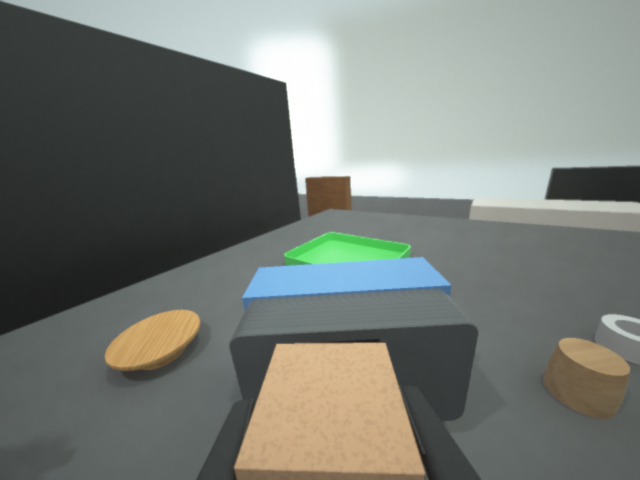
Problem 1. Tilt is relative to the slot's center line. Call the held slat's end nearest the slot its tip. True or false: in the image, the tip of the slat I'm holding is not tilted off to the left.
True

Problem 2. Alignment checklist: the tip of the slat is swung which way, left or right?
right

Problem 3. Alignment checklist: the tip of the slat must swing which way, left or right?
left

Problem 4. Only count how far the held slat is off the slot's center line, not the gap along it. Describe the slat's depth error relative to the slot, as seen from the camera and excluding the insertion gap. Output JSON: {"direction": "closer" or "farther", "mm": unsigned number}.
{"direction": "closer", "mm": 7}

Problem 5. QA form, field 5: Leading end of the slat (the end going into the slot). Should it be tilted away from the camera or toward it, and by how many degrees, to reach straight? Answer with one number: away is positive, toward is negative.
-4°
